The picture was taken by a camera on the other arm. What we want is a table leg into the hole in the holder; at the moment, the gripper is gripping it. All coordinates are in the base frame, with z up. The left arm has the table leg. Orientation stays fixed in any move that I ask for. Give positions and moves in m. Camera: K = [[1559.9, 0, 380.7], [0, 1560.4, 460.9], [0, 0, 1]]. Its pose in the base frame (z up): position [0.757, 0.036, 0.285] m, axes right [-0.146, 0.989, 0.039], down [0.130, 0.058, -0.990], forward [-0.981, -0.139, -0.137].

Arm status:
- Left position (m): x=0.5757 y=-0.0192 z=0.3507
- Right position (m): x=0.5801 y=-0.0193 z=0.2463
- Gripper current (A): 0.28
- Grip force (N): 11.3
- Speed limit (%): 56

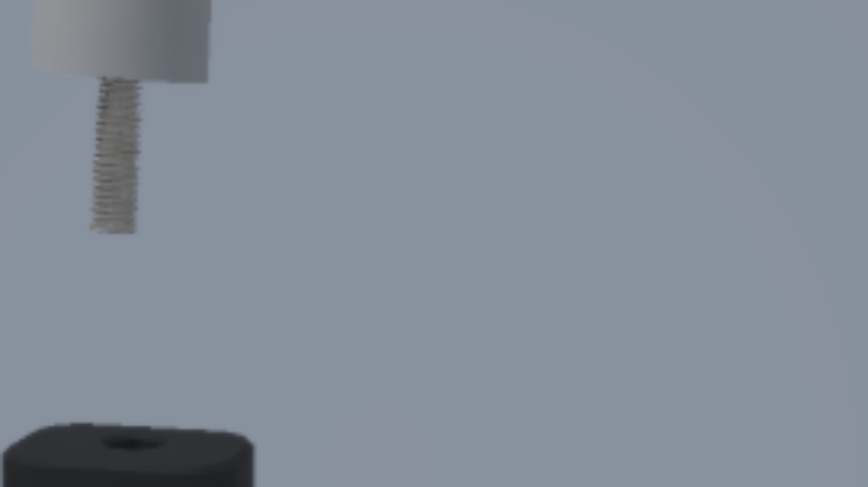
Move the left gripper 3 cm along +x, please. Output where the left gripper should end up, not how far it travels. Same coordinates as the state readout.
x=0.6057 y=-0.0192 z=0.3507
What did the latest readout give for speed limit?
56%
